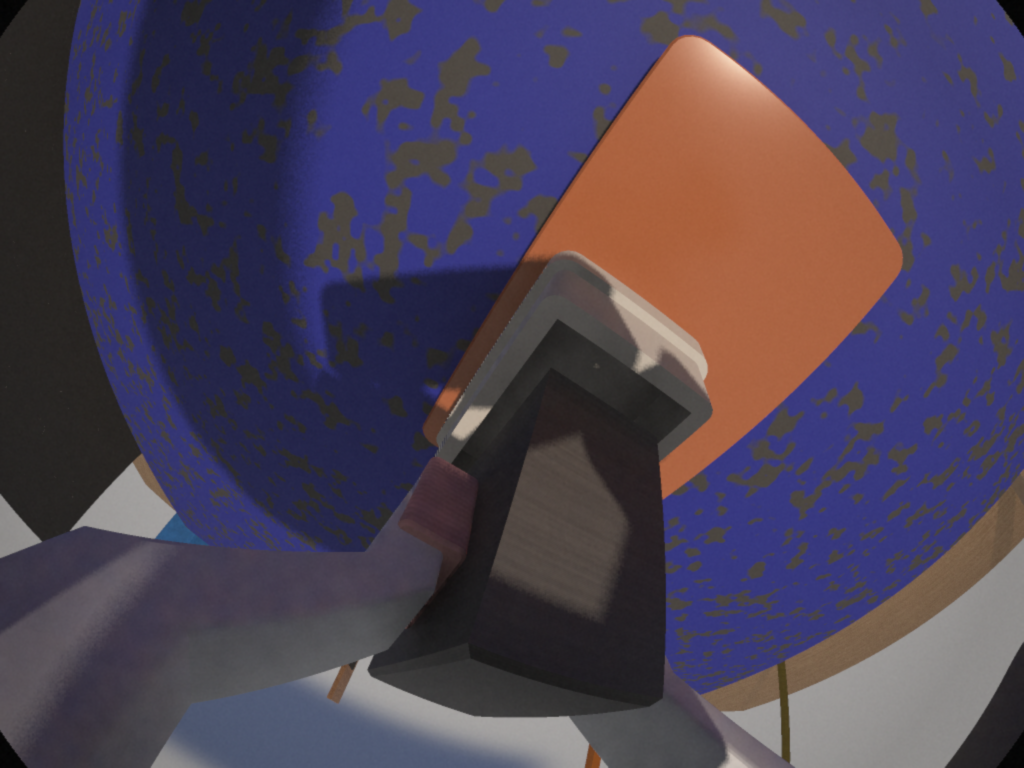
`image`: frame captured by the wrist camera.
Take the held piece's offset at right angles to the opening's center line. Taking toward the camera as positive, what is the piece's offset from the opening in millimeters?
-2.4 mm
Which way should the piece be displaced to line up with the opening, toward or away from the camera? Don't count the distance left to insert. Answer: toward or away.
toward
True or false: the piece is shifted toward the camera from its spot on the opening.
False
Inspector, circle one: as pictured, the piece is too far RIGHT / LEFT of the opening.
Left
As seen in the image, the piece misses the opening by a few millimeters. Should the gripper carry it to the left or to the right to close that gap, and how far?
To the right, 1.1 mm
